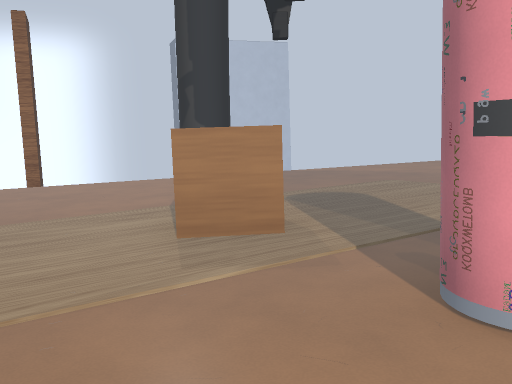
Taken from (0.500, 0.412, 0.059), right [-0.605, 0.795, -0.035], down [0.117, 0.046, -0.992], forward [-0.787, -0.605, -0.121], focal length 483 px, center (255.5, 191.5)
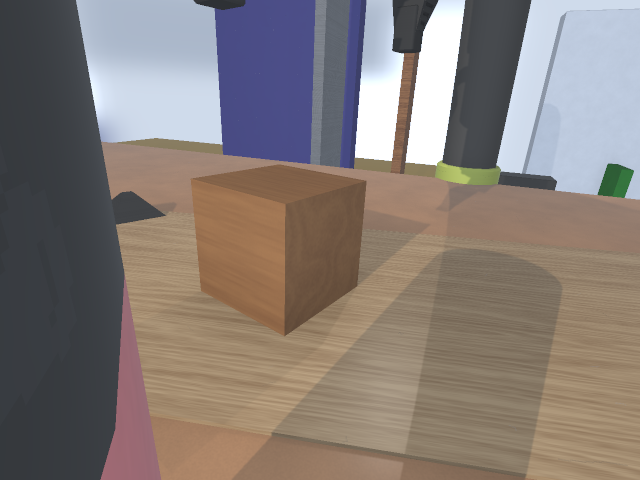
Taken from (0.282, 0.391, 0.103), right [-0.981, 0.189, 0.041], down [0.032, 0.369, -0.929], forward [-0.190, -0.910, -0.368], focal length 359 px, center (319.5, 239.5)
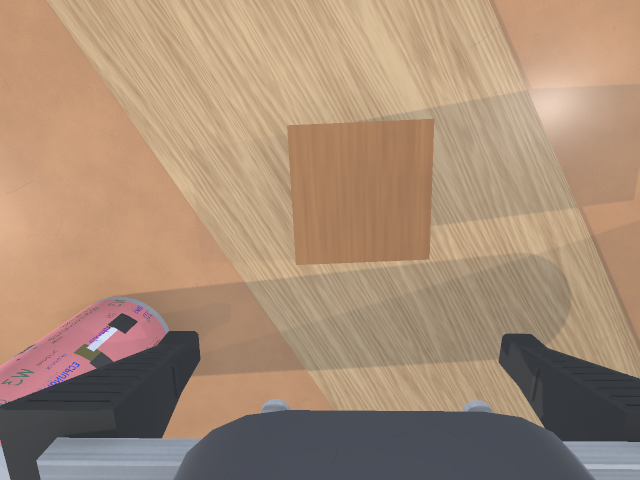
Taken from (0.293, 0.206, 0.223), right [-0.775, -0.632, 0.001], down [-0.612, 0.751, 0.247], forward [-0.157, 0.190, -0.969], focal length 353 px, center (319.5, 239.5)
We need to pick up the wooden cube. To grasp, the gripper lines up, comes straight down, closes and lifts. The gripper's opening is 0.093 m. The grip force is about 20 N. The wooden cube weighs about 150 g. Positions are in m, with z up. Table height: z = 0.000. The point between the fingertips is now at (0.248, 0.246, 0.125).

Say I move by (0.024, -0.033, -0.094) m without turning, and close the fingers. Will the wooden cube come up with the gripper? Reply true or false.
true

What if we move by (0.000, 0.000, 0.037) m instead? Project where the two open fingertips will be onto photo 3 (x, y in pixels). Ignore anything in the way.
(142, 440) and (585, 443)

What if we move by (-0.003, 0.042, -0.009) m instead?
(147, 419) and (406, 421)

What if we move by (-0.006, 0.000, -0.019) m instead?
(230, 327) and (485, 329)

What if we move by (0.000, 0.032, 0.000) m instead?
(144, 414) and (428, 416)
